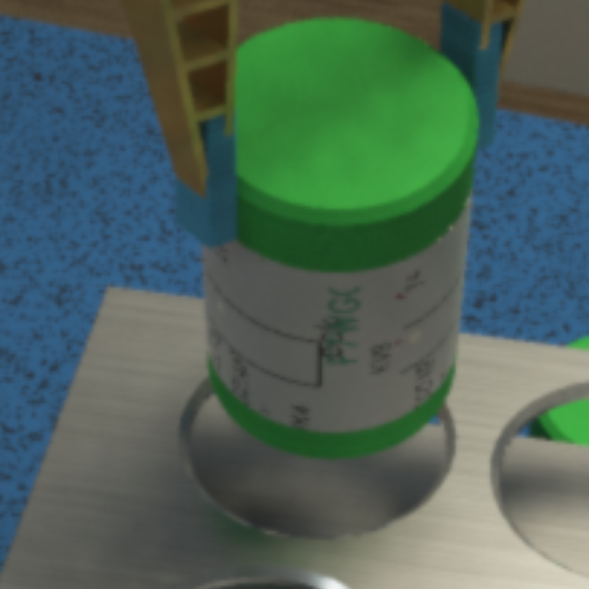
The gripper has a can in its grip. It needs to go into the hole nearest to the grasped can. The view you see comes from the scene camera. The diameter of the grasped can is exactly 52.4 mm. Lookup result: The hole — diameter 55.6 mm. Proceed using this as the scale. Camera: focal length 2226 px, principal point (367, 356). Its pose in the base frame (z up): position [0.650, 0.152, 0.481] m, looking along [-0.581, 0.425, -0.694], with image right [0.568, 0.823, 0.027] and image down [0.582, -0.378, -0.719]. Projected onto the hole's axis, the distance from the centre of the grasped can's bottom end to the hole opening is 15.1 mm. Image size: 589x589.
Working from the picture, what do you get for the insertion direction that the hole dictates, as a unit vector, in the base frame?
[0.00, 0.00, -1.00]

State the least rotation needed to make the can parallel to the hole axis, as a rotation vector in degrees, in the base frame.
[-5, -7, 0]

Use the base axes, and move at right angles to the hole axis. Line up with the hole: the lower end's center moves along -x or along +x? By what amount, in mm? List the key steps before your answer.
Move right ≈ -2.7 mm, along [0.57, 0.82, 0.00]
Move farther from the camera ≈ -6.7 mm, along [-0.82, 0.57, 0.00]
x: -2.7 × 0.57 + -6.7 × -0.82 = 4.0 mm
Final answer: +x, 4.0 mm

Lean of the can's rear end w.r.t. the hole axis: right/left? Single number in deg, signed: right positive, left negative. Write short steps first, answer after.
Lower end at (331, 363)
50 mm back along its center line: (335, 206)
If it were straight, that would be at (335, 180)
The difference has a component of 0.2 px left
At about 5.13 px/mm, that's 0.2 / 5.13 = 0.0 mm
Its rear end leans asin(0.0 / 50) = 0° that way
Final answer: 0

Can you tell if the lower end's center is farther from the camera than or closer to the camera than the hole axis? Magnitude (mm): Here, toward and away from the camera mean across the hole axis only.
farther, 6.7 mm

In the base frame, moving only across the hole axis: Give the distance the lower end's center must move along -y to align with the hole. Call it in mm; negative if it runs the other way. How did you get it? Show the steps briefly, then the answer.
Move right ≈ -2.7 mm, along [0.57, 0.82, 0.00]
Move farther from the camera ≈ -6.7 mm, along [-0.82, 0.57, 0.00]
y: -2.7 × 0.82 + -6.7 × 0.57 = -6.0 mm
Final answer: 6.0

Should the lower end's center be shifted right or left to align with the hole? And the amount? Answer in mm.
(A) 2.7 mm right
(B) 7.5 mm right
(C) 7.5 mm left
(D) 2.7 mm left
D

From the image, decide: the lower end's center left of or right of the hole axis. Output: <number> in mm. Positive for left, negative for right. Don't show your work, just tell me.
-2.7

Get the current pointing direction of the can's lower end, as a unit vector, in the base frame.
[-0.12, 0.08, -0.99]

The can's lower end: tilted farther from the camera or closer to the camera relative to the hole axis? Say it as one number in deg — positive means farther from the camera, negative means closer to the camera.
9

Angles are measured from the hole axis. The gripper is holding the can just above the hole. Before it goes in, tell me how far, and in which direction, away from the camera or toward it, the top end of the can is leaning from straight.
9 degrees, toward the camera
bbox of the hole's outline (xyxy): [187, 345, 446, 532]
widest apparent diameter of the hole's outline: 259 px
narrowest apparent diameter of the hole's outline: 186 px
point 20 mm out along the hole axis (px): (318, 368)
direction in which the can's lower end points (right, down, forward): [-0.03, 0.61, 0.79]
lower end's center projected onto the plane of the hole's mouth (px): (330, 413)
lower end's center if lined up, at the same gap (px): (318, 385)
